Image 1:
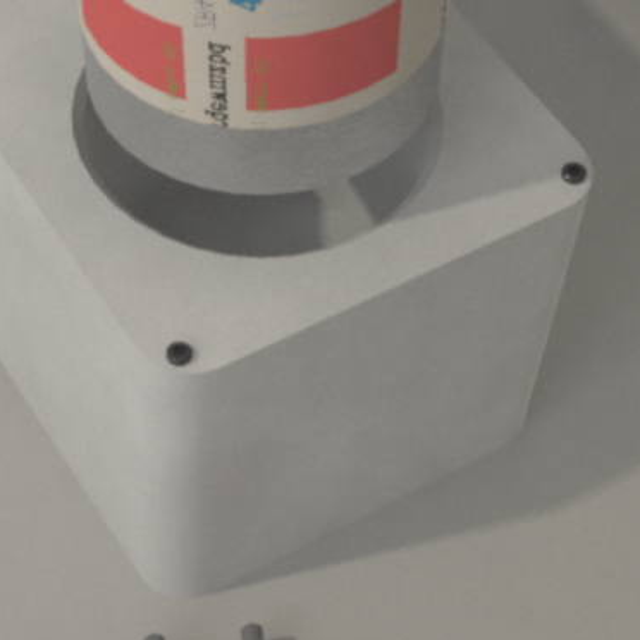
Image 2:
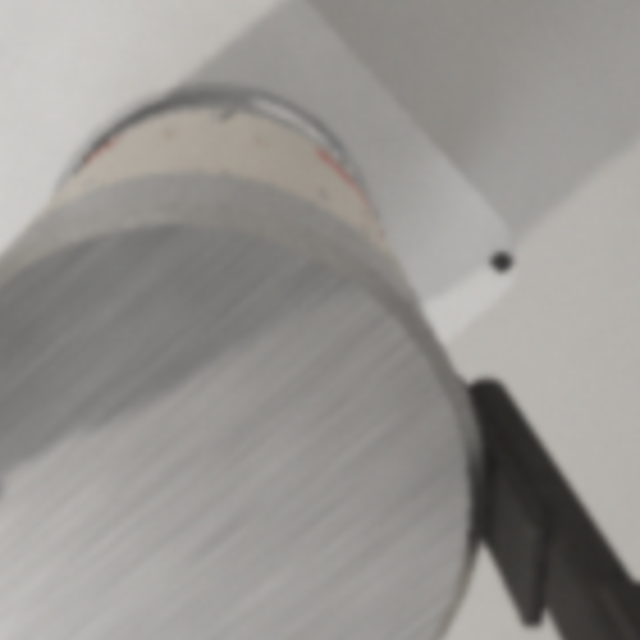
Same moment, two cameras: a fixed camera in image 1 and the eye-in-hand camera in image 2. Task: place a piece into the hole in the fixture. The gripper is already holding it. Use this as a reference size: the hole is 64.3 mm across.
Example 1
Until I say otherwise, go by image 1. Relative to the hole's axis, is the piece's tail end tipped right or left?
left
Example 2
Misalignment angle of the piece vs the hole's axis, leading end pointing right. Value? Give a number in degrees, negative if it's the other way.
3
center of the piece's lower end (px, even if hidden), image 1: [262, 70]
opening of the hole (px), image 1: [257, 113]
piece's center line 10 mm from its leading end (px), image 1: [262, 28]
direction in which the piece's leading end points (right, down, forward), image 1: [0.03, 0.56, 0.83]
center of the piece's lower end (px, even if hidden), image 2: [214, 263]
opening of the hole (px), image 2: [210, 251]
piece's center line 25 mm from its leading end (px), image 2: [209, 293]
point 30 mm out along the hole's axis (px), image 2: [214, 285]
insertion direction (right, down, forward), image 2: [0.04, -0.15, 0.99]
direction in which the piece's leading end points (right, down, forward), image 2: [0.09, -0.15, 0.98]
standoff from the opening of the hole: 11.2 mm
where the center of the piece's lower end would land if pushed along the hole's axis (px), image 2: [212, 251]
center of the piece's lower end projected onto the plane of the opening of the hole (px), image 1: [260, 114]
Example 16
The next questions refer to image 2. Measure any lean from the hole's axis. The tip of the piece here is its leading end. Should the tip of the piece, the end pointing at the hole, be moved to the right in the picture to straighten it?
No
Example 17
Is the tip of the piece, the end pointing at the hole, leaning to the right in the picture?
Yes
